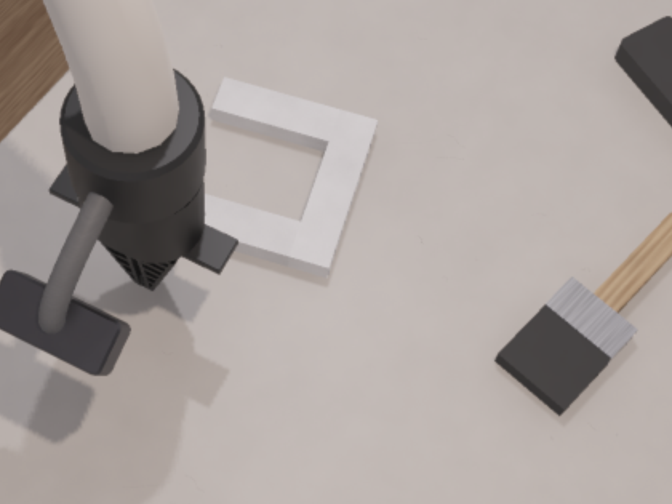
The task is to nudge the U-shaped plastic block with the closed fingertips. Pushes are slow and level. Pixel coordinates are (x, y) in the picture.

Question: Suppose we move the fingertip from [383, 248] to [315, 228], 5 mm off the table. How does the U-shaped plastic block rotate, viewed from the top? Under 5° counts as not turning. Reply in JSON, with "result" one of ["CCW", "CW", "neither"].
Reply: {"result": "CW"}
